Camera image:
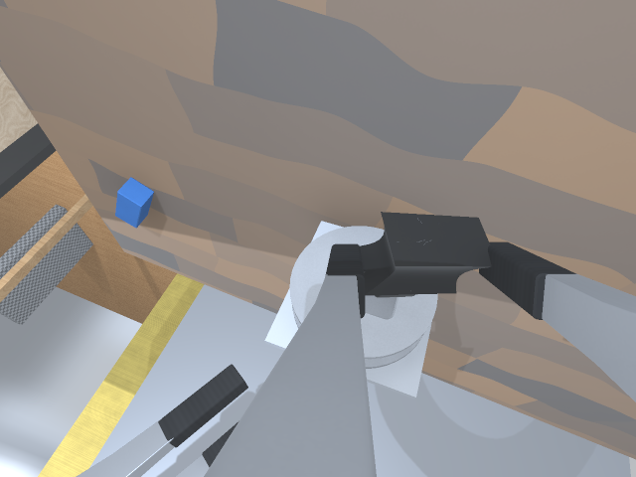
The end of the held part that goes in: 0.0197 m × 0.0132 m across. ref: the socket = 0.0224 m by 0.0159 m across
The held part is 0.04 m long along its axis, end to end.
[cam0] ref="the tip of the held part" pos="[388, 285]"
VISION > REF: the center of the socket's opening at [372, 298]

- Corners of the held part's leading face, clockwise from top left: [369, 274], [401, 274], [407, 296], [374, 297]
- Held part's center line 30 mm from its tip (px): [425, 252]
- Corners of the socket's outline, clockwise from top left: [355, 278], [398, 291], [390, 319], [346, 304]
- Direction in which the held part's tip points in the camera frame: [-0.29, 0.50, 0.81]
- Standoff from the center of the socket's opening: 27 mm
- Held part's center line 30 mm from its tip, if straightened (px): [399, 246]
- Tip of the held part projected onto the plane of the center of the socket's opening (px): [380, 311]

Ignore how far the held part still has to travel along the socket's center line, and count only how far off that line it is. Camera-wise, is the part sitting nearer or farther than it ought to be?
nearer

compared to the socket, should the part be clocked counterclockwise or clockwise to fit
clockwise

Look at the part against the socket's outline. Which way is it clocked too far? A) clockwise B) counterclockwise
B

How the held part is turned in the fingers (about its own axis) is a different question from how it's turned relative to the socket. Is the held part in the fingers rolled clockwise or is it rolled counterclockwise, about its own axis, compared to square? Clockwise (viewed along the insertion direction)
Counterclockwise

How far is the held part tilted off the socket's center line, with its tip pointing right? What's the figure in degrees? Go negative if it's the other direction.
-18.3
